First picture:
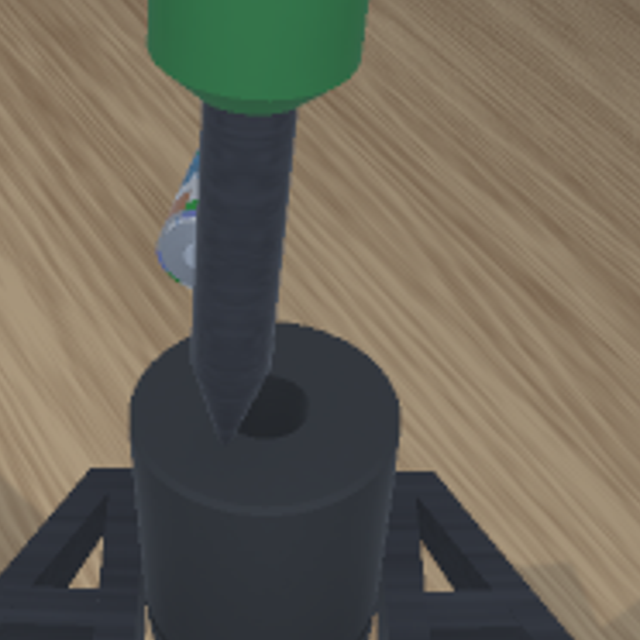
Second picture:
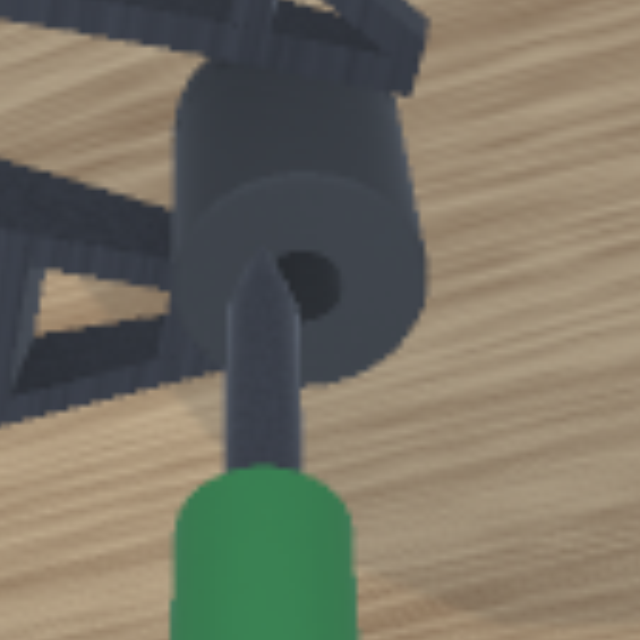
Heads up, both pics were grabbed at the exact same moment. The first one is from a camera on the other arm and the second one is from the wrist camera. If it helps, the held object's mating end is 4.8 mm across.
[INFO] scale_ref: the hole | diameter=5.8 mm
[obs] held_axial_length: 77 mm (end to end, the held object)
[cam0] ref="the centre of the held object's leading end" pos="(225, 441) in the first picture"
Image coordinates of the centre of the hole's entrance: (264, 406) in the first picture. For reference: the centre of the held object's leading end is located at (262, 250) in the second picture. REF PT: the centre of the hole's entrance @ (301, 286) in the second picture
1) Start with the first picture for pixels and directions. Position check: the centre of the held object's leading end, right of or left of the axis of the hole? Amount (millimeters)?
Left, 2.5 mm
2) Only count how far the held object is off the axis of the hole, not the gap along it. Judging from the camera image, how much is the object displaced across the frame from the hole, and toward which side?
2.5 mm toward the left
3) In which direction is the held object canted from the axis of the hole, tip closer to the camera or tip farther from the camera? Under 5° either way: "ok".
ok
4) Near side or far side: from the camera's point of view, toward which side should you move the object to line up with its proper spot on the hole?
Far side
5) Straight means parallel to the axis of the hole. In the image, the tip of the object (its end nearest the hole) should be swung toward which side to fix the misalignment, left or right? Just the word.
right
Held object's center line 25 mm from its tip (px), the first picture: (250, 95)
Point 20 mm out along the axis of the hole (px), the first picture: (270, 143)
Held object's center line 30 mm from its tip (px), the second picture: (263, 560)
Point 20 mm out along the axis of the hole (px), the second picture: (316, 468)
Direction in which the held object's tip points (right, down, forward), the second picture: [0.00, -0.73, 0.68]
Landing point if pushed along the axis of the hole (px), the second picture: (262, 249)
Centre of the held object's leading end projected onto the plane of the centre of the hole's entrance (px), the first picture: (225, 442)
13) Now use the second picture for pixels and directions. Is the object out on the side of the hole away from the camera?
No
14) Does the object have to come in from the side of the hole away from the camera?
No
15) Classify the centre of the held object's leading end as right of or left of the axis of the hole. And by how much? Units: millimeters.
Left, 2.5 mm
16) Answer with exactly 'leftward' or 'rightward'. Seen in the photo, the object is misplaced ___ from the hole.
leftward
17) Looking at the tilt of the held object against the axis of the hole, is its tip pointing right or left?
Right
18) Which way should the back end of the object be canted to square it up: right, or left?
It should be canted right.
